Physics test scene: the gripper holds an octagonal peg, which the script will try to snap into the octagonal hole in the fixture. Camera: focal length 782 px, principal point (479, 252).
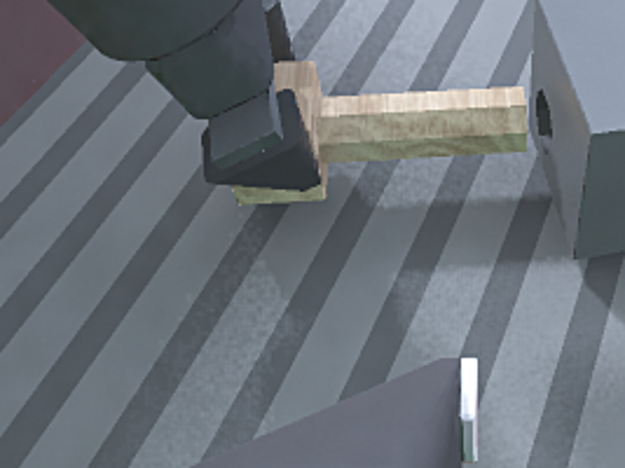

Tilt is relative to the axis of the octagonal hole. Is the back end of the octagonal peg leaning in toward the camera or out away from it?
away
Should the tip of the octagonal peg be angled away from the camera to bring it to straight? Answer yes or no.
yes
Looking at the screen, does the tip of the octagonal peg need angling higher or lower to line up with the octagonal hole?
Higher
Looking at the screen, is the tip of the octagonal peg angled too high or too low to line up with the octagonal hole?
Too low
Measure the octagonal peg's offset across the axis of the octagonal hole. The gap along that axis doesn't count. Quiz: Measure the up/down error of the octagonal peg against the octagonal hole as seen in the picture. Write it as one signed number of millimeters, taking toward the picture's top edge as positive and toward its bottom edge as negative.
+2.3 mm
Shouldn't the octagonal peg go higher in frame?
No
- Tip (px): (523, 119)
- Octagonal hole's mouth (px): (543, 122)
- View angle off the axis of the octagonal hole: 78 deg
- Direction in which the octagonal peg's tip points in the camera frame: [1.00, -0.06, 0.05]
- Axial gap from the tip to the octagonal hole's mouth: 8.5 mm
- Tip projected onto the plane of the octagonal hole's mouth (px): (543, 116)
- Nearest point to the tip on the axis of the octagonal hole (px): (523, 125)
